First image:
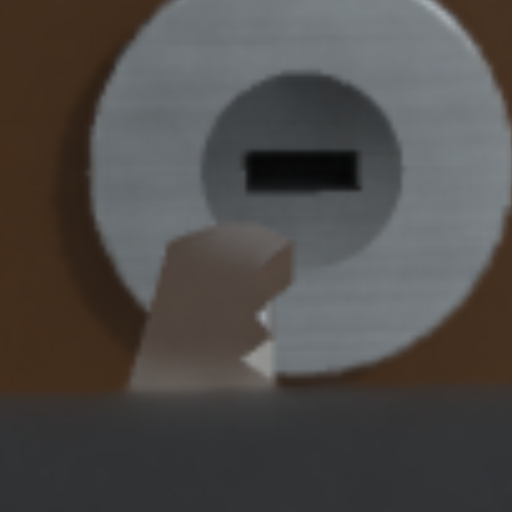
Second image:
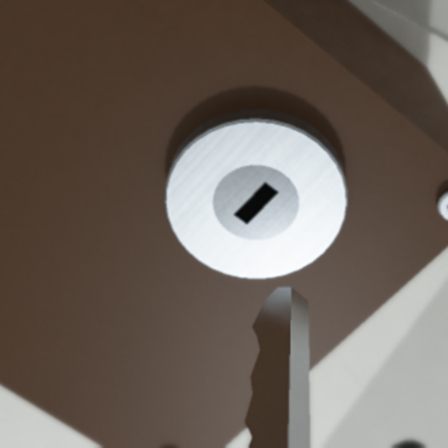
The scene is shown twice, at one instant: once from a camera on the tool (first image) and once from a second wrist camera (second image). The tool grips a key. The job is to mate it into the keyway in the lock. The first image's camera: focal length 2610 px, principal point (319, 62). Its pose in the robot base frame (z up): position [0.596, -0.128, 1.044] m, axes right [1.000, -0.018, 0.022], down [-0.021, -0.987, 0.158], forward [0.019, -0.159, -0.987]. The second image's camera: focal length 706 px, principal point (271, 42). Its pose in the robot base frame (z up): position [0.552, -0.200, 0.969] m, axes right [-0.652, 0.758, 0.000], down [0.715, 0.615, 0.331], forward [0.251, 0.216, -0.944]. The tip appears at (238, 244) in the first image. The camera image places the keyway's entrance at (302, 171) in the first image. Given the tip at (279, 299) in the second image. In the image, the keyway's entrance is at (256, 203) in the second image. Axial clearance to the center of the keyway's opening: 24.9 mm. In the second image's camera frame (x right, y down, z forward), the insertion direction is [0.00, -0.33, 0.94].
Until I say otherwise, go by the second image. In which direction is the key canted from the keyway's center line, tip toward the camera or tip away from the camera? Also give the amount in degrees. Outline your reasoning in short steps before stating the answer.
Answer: Tip at (279, 299)
20 mm back along its center line: (273, 427)
If it were straight, that would be at (281, 446)
The difference has a component of 17.8 px toward the camera
At about 8.27 px/mm, that's 17.8 / 8.27 = 2.2 mm
Its back end leans asin(2.2 / 20) = 6° that way, so its tip points away from the camera
=> 6 degrees away
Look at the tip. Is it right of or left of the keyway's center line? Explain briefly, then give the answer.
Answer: Tip at (279, 299), keyway at (256, 203)
Gap along the axis ≈ 24.9 mm
Pushed straight in, it lands at (277, 189)
Its miss has a component of 21.4 px right
Scale that way ≈ 6.54 px/mm
Offset = 21.4 / 6.54 = 3.3 mm
=> Right
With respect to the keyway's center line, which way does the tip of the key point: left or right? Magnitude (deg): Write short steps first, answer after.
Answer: Tip at (279, 299)
20 mm back along its center line: (273, 427)
If it were straight, that would be at (281, 446)
The difference has a component of 8.8 px left
At about 10.89 px/mm, that's 8.8 / 10.89 = 0.8 mm
Its back end leans asin(0.8 / 20) = 2° that way, so its tip points right
=> 2 degrees right
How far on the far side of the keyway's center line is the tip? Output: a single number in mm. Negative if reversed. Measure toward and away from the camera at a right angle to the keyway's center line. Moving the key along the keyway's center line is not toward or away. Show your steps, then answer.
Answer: Tip at (279, 299), keyway at (256, 203)
Gap along the axis ≈ 24.9 mm
Pushed straight in, it lands at (277, 189)
Its miss has a component of 14.0 px toward the camera
Scale that way ≈ 5.7 px/mm
Offset = 14.0 / 5.7 = 2.5 mm
=> -2.5
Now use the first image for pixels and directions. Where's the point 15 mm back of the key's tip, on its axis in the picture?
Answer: (220, 339)
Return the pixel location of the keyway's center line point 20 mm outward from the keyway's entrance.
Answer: (307, 239)
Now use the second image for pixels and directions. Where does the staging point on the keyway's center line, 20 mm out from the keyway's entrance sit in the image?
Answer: (252, 289)
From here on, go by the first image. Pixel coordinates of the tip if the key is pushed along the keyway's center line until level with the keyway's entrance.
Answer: (241, 158)
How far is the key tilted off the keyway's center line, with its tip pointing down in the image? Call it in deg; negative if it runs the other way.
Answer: -6
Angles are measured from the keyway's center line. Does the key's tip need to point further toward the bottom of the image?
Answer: Yes
